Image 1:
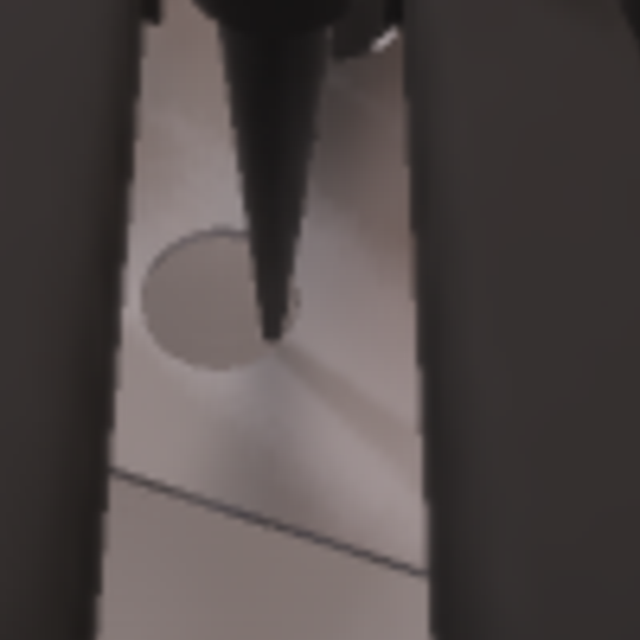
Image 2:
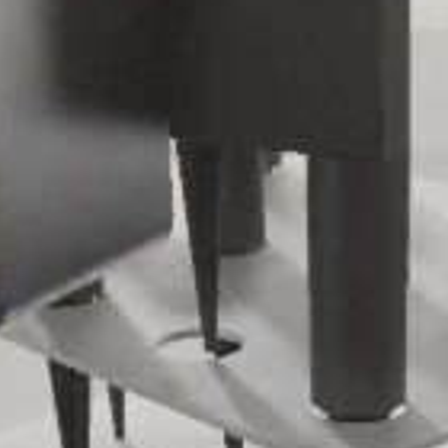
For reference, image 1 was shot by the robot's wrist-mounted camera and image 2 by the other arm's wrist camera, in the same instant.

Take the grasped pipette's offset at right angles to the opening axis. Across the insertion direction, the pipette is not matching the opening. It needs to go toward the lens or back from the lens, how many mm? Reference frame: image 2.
Back from the lens, 6.1 mm.

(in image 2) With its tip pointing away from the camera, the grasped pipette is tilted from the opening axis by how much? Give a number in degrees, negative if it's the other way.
0

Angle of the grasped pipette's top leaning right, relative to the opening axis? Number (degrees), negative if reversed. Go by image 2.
-1
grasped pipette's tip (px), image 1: (272, 333)
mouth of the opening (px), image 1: (220, 296)
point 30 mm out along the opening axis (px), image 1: (217, 80)
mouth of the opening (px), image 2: (199, 344)
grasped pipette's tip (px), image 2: (210, 350)
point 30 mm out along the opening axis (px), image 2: (191, 152)
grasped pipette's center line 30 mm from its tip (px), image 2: (199, 155)
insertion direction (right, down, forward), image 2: [0.06, 0.89, 0.44]
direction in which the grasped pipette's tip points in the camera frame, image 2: [0.07, 0.89, 0.45]
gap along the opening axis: 1.1 mm
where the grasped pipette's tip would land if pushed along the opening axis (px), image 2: (210, 357)
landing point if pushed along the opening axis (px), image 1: (272, 340)

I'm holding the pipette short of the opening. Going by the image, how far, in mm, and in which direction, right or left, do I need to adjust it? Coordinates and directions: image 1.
4.6 mm, left

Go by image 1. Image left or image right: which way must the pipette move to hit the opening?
Image left
